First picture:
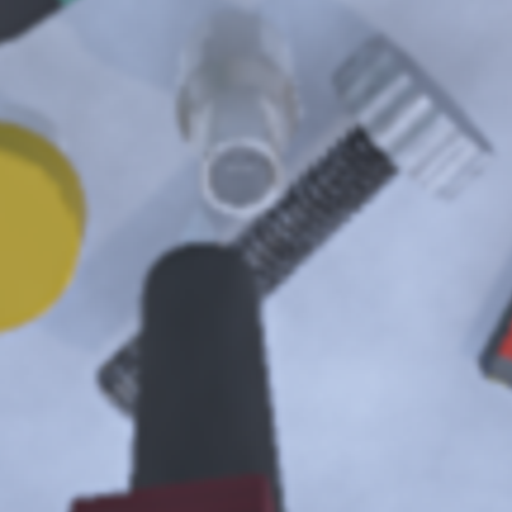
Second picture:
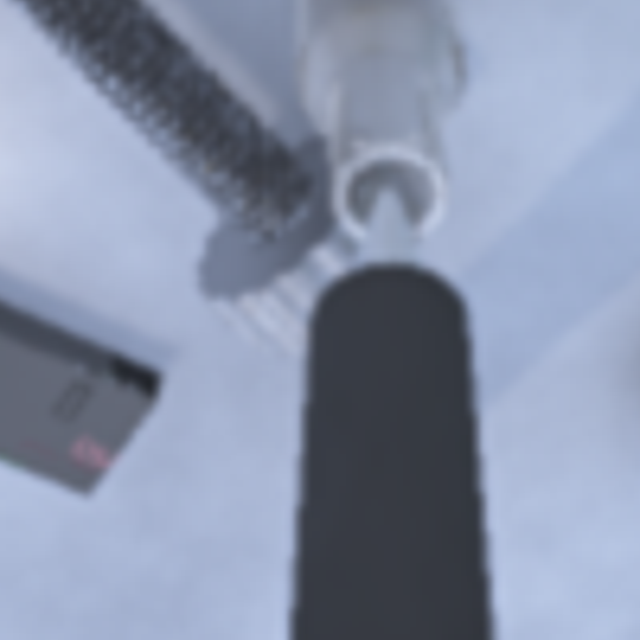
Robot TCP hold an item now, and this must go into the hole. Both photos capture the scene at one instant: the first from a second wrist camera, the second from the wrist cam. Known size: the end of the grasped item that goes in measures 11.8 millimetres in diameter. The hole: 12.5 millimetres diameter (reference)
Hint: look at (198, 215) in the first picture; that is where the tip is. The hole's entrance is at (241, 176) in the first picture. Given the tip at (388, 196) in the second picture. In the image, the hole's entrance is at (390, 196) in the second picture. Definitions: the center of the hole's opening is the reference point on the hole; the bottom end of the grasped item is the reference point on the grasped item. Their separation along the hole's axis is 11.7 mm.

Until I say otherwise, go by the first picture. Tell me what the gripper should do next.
Move the item 8 mm right and 2 mm towards the camera. Then slide it straight in.
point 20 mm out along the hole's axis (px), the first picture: (243, 226)
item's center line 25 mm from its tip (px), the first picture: (200, 293)
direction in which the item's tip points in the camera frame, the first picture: [-0.08, -0.26, 0.96]
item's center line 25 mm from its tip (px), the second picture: (389, 325)
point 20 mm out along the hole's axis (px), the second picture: (397, 287)
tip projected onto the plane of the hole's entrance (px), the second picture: (384, 146)
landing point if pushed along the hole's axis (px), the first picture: (199, 187)
